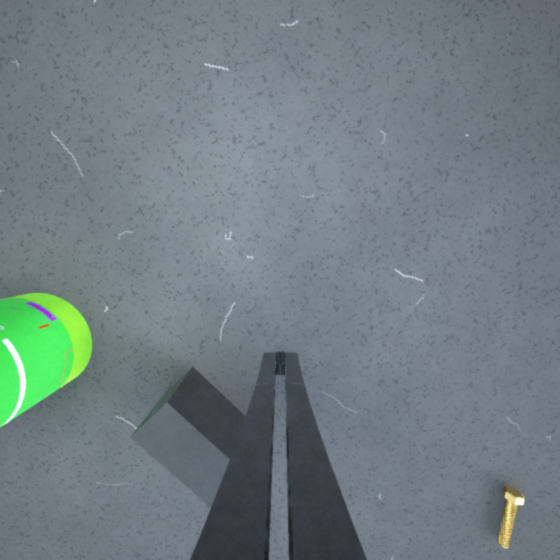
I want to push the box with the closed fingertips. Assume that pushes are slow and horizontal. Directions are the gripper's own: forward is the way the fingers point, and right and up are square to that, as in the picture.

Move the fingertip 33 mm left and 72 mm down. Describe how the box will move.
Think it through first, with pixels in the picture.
The push goes from (280, 356) to (222, 473).
In the picture, it goes mostly down.
The center of mass is at (206, 435). Projected to the push's height, it's at (204, 440).
The push's line passes right of the center of mass.
Pushing down, right of the center of mass, turns it clockwise.
Answer: It slides, and turns clockwise by about 45° (seen from above).

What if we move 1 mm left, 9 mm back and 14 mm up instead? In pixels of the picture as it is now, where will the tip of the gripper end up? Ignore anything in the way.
(279, 337)

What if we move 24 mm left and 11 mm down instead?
(237, 375)

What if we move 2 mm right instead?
(283, 356)

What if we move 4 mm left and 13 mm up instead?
(272, 333)
